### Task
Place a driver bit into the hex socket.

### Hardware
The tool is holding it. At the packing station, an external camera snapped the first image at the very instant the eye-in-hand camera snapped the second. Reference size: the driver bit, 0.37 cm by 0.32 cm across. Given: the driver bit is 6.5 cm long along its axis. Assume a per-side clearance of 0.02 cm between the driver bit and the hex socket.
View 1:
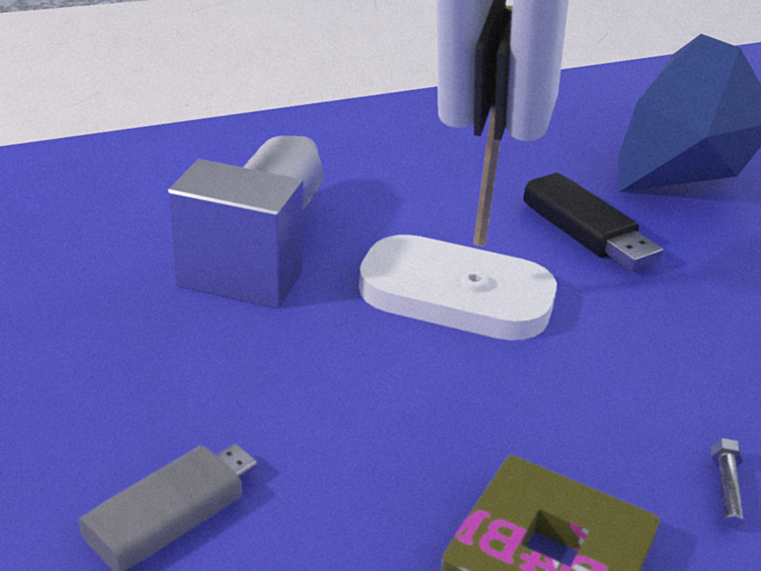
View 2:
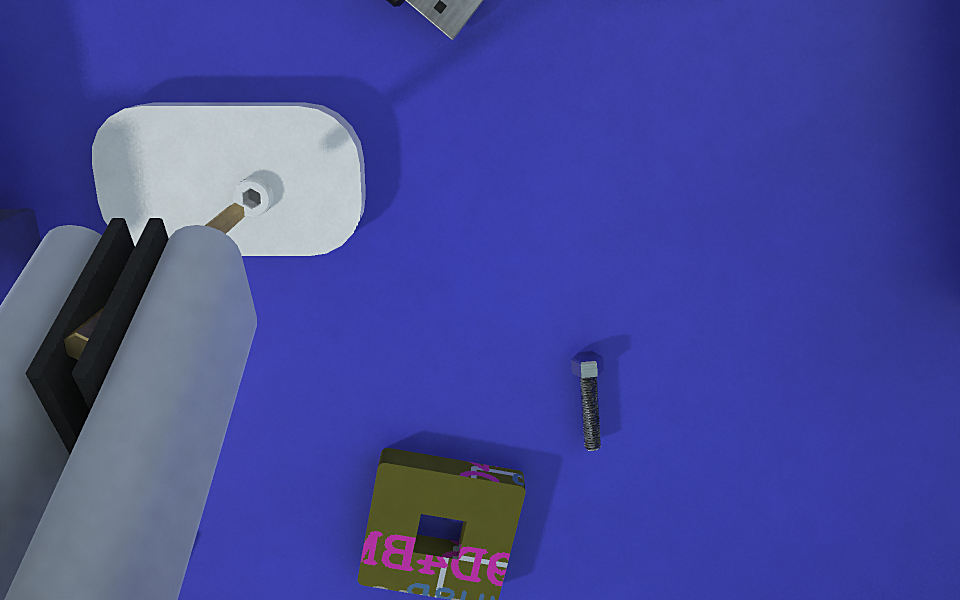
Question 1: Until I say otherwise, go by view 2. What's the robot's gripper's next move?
It's lined up and straight, so push it straight in.
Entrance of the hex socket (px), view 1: (474, 277)
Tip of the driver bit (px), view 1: (479, 243)
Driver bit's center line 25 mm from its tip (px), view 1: (490, 161)
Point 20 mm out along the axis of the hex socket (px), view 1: (483, 215)
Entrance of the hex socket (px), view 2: (251, 198)
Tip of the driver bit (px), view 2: (236, 211)
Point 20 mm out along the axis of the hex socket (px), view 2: (222, 223)
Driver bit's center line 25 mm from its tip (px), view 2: (193, 248)
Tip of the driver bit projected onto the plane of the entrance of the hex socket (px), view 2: (251, 198)
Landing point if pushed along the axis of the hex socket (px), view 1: (475, 277)
